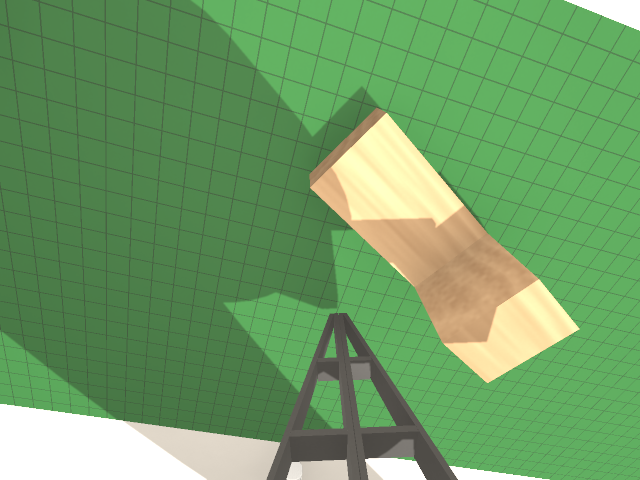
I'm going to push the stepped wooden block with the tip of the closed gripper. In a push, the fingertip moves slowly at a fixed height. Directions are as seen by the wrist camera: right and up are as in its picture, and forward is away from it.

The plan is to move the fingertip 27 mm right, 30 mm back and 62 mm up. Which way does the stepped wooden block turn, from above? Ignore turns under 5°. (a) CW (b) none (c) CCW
a
